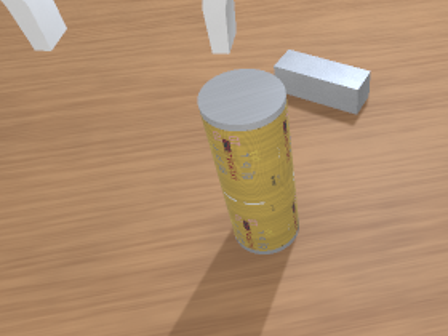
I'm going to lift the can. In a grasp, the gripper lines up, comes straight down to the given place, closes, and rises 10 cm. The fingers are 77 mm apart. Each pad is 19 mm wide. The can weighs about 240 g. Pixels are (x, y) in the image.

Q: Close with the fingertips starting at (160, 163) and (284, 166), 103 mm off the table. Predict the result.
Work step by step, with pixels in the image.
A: Way in: clear.
The fingers overlap it by 31 mm from their tips.
They meet a corner or a slope.
That's too steep for friction to hold.
Answer: It slips out as the fingers close.
